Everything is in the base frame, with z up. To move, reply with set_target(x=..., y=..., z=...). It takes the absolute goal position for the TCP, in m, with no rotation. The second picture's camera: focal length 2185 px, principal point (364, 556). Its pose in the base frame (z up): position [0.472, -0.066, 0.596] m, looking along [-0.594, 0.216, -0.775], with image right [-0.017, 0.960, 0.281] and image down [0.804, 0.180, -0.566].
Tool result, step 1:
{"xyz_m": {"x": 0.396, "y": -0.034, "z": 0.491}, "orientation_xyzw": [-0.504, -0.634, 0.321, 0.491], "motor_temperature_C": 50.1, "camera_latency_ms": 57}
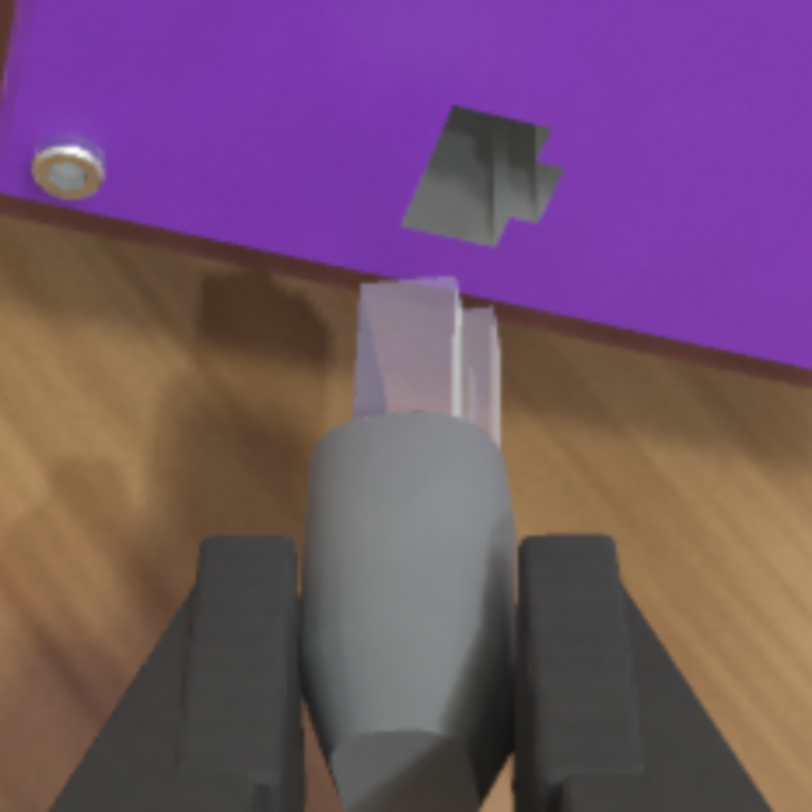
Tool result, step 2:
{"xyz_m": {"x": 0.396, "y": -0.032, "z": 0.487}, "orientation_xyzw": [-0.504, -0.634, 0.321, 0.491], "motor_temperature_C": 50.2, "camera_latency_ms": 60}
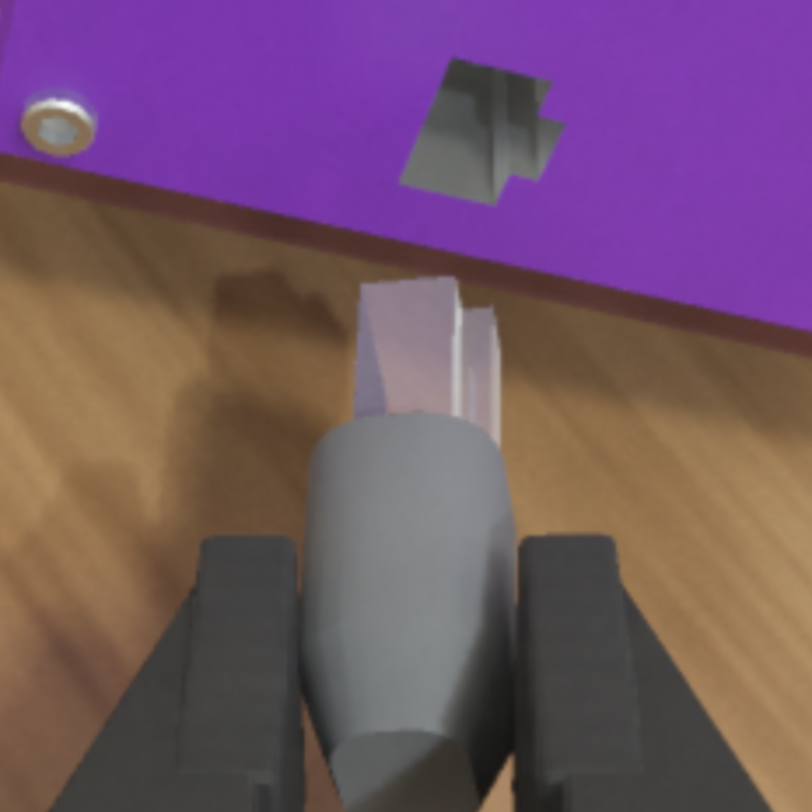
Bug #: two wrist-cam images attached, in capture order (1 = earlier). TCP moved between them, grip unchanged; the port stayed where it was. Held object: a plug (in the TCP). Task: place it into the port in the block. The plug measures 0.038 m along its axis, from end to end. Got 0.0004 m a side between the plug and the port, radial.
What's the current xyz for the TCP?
{"x": 0.396, "y": -0.032, "z": 0.487}
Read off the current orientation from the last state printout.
[-0.504, -0.634, 0.321, 0.491]
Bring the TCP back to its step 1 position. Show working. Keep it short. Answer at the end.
Now at {"x": 0.396, "y": -0.032, "z": 0.487}
Move by {"x": 0.000, "y": -0.002, "z": 0.004}
x: 0.396 + 0.000 = 0.396
y: -0.032 - 0.002 = -0.034
z: 0.487 + 0.004 = 0.491
Answer: set_target(x=0.396, y=-0.034, z=0.491)
